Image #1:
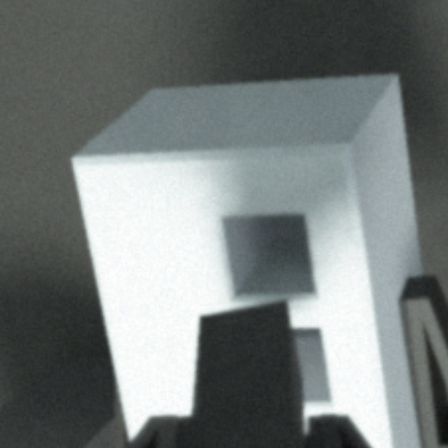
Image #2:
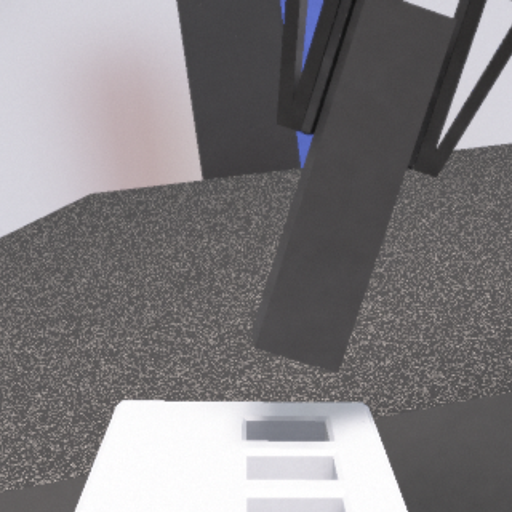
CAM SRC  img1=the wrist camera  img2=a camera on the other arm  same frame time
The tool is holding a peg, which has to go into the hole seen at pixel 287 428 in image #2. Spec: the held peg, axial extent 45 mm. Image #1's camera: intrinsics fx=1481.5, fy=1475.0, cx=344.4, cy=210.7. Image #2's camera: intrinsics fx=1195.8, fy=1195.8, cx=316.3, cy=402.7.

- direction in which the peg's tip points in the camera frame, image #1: [-0.06, -0.34, 0.94]
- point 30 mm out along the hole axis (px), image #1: [194, 362]
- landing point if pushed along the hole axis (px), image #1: [278, 304]
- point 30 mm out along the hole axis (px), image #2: [291, 212]
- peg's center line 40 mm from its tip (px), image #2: [391, 49]

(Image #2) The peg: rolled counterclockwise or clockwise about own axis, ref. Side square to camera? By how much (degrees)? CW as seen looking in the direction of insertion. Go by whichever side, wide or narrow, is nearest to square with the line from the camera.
counterclockwise, 7.6 degrees
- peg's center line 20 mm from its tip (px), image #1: [251, 423]
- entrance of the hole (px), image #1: [267, 257]

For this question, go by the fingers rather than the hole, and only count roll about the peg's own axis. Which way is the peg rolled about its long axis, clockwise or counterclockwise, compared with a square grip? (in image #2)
counterclockwise
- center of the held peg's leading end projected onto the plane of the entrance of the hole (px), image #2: [292, 442]
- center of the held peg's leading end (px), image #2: [293, 350]

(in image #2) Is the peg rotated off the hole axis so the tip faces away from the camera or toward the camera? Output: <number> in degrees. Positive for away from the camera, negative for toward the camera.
-0.6
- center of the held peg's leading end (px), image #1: [251, 347]
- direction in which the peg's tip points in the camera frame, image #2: [-0.31, 0.92, 0.23]

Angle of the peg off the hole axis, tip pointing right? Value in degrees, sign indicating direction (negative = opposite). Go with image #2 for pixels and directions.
-16.6

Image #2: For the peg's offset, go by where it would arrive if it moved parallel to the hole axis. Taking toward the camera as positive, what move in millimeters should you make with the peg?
-7 mm

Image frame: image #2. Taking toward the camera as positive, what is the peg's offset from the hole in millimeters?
7 mm
